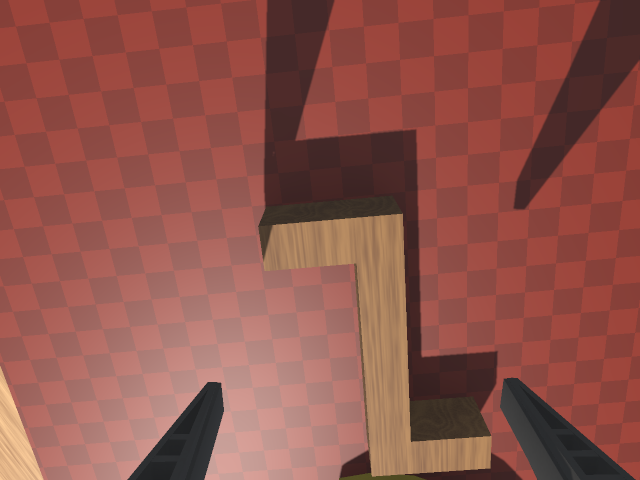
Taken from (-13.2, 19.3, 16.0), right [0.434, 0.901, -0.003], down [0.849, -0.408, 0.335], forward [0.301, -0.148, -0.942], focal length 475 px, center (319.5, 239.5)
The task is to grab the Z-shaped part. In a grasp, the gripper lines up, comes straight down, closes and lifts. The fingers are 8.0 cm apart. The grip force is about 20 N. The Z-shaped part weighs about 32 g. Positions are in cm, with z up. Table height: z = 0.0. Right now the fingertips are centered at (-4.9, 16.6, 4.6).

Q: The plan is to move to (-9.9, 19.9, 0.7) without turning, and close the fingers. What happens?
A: The fingers miss it, and close on air.
